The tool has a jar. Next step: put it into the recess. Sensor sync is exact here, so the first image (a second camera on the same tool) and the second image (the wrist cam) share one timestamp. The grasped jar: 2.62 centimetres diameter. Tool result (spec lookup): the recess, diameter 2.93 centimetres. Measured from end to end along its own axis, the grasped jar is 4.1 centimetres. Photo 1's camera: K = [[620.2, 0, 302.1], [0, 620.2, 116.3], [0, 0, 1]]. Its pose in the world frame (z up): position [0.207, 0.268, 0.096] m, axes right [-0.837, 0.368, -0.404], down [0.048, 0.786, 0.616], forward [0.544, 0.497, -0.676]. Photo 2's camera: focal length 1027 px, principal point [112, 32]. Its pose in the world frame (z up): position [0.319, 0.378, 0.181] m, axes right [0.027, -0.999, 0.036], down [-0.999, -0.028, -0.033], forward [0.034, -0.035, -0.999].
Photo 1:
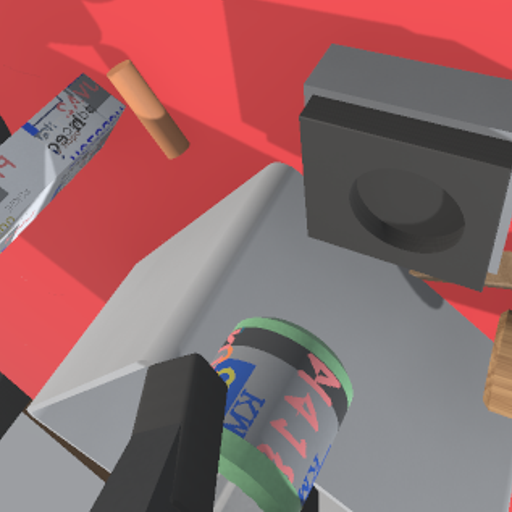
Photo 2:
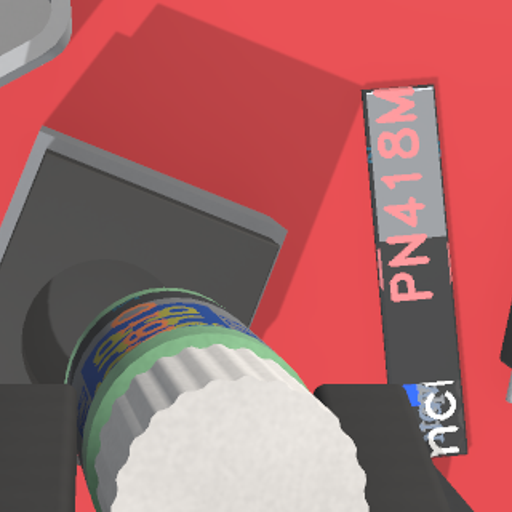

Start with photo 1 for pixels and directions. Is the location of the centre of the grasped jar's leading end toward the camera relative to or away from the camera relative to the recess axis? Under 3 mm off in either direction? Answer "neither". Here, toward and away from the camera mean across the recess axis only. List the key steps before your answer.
Photo 1: leading end at [295, 357], recess at [404, 212]
Photo 2: leading end at [160, 384], recess at [104, 342]
Let g be the gap along the axis, d the offset away from photo 1's camera, and s the offset to the right in photo 1
s ≈ -9.0 mm
In photo 1 it looks 34.5 mm out along the axis: 0.78 g + 0.63 d + 0.02 s = 34.5
In photo 2 it looks 6.1 mm out along the axis: 0.26 g - 0.64 d + 0.73 s = 6.1
Solving: g = 45.5 mm, d = -1.3 mm
=> neither
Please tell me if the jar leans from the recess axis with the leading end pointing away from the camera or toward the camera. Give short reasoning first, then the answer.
Leading end at [295, 357]
20 mm back along its center line: [242, 451]
If it were straight, that would be at [248, 458]
The difference has a component of 2.7 px toward the camera
At about 1.76 px/mm, that's 2.7 / 1.76 = 1.5 mm
Its back end leans asin(1.5 / 20) = 4° that way, so its leading end points away from the camera
=> Away
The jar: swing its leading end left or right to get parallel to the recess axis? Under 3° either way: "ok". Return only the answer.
Left
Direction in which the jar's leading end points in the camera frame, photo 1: [0.46, -0.53, 0.71]
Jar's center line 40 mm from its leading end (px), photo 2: [239, 507]
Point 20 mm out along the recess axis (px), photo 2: [107, 376]
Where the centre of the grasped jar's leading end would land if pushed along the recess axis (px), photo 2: [139, 304]
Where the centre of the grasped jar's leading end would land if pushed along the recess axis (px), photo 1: [372, 194]
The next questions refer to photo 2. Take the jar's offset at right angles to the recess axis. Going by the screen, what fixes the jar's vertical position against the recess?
Bring it lower
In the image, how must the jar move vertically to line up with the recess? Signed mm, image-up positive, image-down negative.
-6.6 mm
